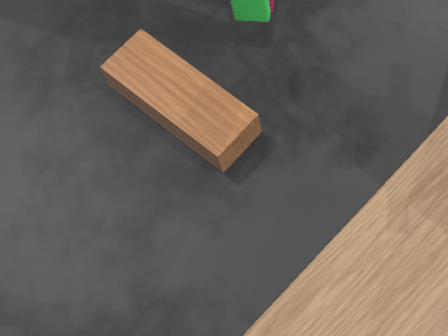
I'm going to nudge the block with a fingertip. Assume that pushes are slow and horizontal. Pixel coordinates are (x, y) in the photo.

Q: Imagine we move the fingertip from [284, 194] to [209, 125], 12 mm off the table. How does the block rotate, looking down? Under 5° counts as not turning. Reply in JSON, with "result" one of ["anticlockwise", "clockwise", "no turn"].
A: {"result": "no turn"}
